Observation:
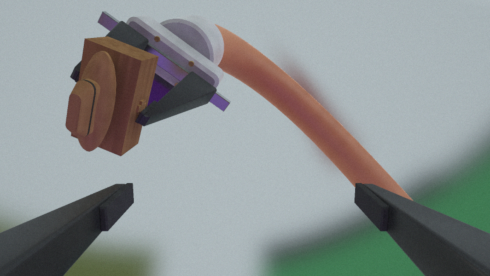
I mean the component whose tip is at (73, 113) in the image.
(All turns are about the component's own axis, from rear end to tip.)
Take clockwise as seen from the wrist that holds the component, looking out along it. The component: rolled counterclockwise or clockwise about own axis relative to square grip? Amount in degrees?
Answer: Clockwise, 17°
